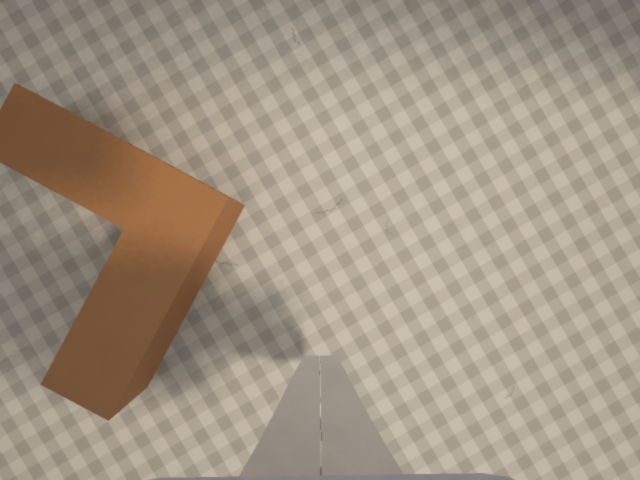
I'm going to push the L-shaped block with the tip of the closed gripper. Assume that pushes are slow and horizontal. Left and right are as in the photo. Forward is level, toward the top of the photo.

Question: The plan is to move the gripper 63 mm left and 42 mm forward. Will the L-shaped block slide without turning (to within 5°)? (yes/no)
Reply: yes
